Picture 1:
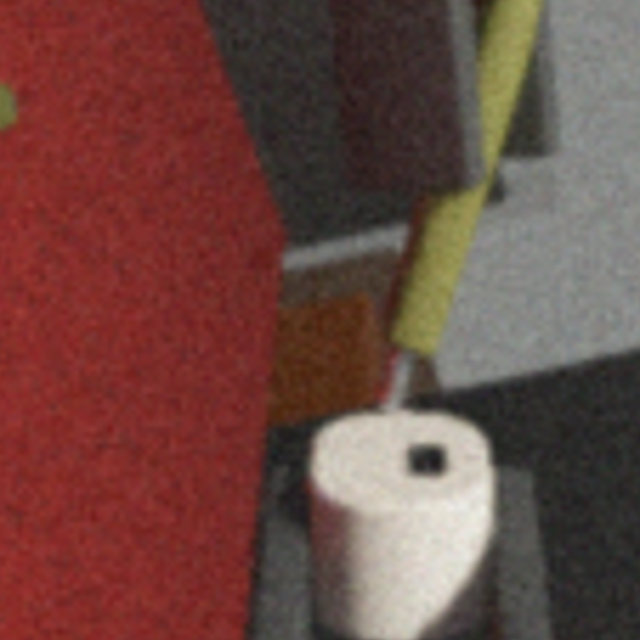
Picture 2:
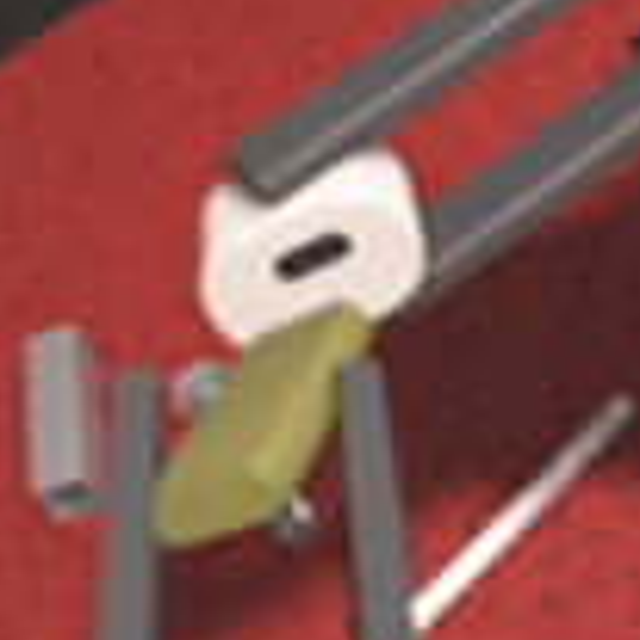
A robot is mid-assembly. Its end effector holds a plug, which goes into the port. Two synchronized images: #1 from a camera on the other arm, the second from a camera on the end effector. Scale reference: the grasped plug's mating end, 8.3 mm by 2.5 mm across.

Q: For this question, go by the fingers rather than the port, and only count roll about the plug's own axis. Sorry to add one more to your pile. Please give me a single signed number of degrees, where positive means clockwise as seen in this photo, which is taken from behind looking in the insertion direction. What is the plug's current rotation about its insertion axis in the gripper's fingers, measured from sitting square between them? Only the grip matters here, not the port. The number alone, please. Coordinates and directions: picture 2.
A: -26
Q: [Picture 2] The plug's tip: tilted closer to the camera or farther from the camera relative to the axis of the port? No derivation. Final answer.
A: farther
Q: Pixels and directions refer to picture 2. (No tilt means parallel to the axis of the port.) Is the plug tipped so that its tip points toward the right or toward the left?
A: Its tip points toward the right.
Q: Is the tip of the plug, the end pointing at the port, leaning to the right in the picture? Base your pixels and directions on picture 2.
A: Yes
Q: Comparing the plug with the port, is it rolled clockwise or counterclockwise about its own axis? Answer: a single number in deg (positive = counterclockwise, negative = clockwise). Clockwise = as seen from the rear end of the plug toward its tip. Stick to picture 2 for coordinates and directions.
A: 0
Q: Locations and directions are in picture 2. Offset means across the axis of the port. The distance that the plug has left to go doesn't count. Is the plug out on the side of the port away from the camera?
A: Yes
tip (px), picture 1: (386, 402)
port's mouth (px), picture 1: (426, 459)
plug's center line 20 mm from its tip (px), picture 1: (440, 227)
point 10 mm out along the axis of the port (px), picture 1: (425, 374)
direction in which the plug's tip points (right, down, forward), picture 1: [-0.29, 0.95, -0.10]
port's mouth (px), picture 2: (312, 256)
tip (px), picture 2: (324, 314)
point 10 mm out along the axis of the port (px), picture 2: (317, 301)
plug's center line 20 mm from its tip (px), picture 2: (285, 383)
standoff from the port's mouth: 0.0065 m
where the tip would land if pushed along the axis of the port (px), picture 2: (320, 285)
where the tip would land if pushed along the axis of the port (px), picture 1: (386, 456)
